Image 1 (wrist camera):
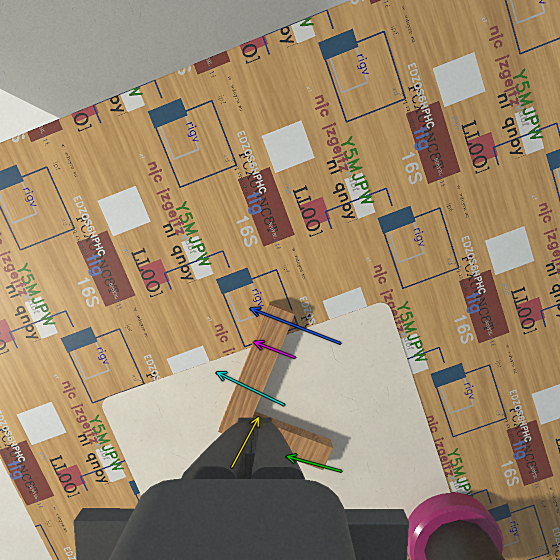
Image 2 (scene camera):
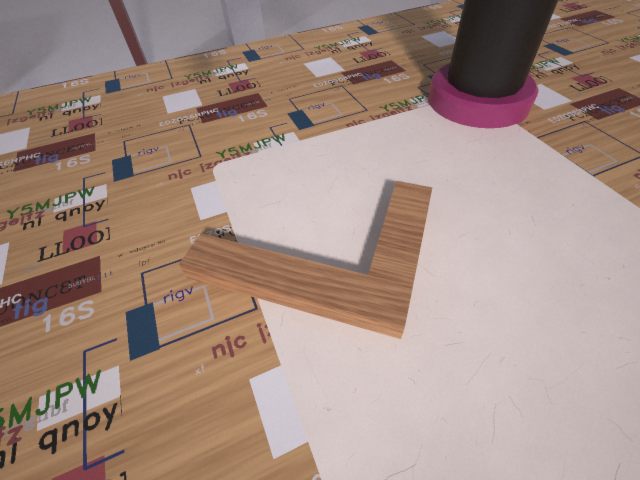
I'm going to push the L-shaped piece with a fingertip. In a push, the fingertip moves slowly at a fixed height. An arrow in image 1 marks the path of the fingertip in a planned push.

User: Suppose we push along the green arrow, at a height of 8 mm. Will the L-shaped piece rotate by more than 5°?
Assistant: Yes.
